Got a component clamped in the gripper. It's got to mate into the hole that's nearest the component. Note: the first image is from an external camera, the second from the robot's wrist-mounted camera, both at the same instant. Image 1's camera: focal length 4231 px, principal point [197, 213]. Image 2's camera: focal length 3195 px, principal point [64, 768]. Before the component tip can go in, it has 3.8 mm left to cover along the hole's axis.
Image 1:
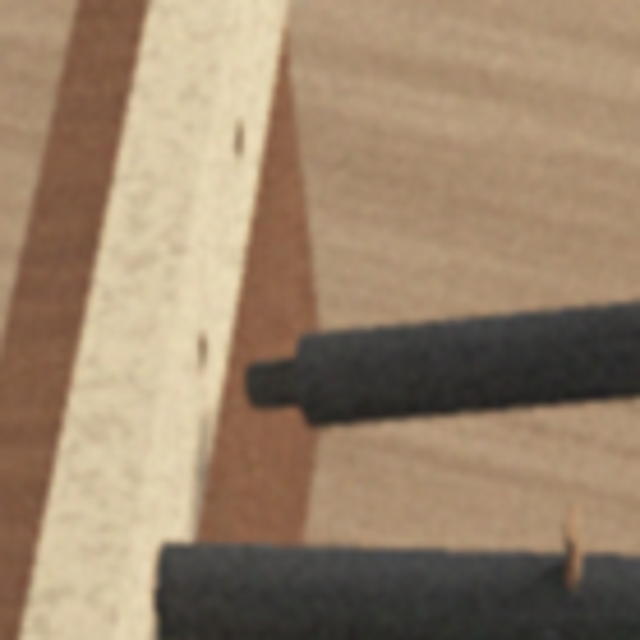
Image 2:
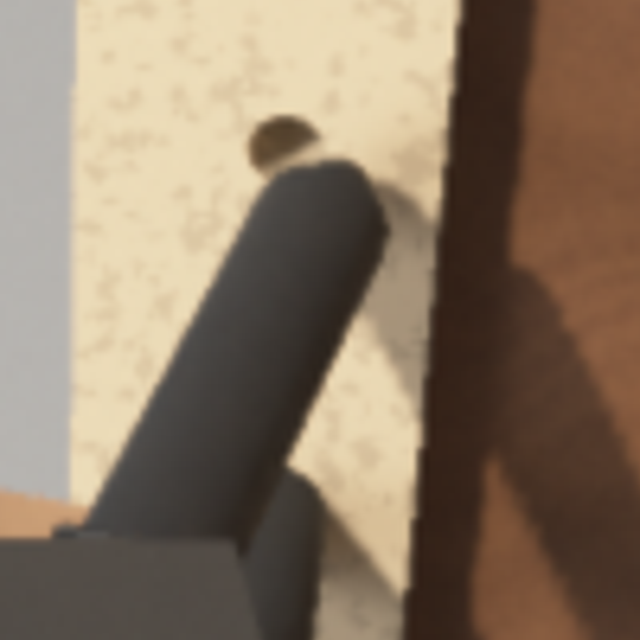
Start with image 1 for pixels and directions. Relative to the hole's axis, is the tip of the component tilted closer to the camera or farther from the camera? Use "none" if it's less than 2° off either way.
farther
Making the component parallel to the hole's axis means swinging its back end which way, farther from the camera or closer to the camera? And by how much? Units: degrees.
farther, 8°
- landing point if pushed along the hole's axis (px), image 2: [344, 154]
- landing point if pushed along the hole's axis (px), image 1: [206, 385]
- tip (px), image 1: [250, 386]
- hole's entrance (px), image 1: [202, 356]
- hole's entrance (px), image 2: [286, 150]
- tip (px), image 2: [341, 184]
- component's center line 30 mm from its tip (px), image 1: [597, 353]
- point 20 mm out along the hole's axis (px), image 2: [259, 322]
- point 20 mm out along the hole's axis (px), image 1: [438, 361]
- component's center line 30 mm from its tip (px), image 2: [203, 461]
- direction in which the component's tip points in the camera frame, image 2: [0.30, -0.61, 0.73]
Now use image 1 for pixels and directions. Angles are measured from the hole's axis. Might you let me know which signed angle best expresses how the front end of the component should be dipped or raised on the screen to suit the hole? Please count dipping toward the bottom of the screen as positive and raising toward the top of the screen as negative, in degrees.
-6°
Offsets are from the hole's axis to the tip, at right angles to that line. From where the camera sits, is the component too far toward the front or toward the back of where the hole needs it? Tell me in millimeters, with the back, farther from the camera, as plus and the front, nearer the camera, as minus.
+2.5 mm
